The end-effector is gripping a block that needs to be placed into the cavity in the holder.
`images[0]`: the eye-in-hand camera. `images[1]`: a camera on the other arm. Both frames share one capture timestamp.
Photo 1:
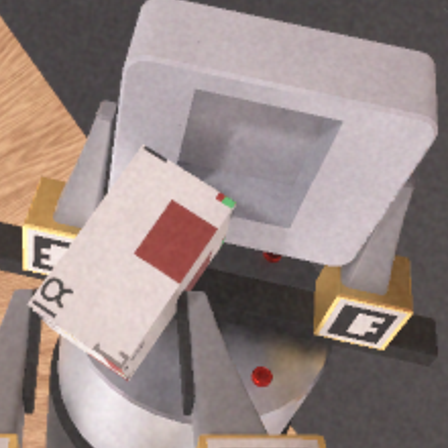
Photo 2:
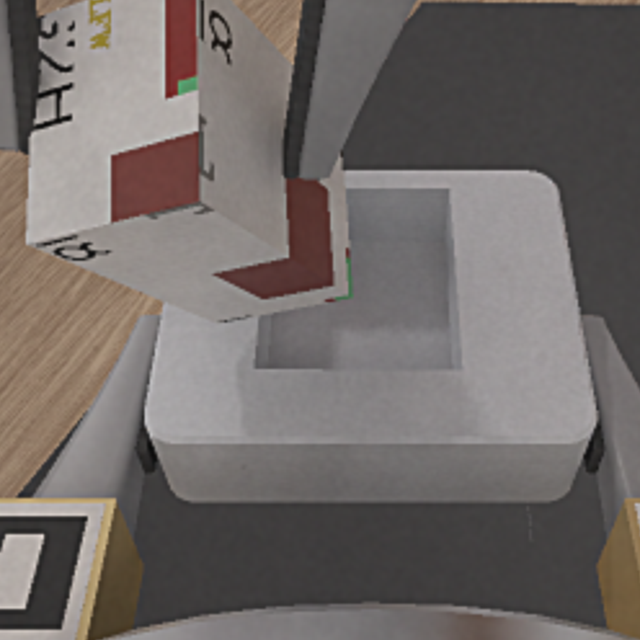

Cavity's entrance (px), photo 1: [246, 165]
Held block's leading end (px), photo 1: [186, 196]
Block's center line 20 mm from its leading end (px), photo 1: [122, 288]
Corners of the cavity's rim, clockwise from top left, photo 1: [195, 88], [343, 121], [289, 228], [167, 201]
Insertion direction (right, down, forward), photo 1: [0.20, -0.83, 0.52]
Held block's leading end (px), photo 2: [279, 219]
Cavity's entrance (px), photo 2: [359, 271]
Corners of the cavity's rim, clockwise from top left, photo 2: [271, 187], [449, 188], [462, 369], [253, 369]
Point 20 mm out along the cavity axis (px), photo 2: [358, 158]
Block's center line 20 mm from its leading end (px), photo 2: [186, 154]
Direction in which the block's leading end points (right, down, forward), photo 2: [0.37, 0.24, 0.90]
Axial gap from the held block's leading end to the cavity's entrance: 10 mm
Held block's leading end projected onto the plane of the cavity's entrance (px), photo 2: [285, 272]
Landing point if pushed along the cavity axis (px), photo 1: [195, 154]
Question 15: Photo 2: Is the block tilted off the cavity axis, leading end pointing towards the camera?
No
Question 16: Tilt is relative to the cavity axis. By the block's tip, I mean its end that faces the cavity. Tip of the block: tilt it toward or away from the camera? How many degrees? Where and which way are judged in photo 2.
Toward, 20.3°
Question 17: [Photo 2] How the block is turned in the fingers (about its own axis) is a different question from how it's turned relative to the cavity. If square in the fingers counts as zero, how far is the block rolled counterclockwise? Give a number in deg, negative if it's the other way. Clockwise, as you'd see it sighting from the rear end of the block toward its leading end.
5.1
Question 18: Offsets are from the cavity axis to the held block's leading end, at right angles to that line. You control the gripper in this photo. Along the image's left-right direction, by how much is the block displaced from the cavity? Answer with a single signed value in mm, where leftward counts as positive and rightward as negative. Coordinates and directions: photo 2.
+10 mm
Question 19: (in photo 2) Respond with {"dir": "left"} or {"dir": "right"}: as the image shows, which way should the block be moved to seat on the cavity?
{"dir": "right"}
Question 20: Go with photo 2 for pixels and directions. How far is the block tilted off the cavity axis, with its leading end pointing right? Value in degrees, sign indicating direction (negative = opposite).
23.8
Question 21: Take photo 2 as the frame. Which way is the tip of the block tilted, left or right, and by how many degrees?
Right, 23.8 degrees
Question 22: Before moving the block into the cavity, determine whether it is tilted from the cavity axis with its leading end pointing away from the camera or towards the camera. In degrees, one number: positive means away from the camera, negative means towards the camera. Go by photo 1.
-20.1
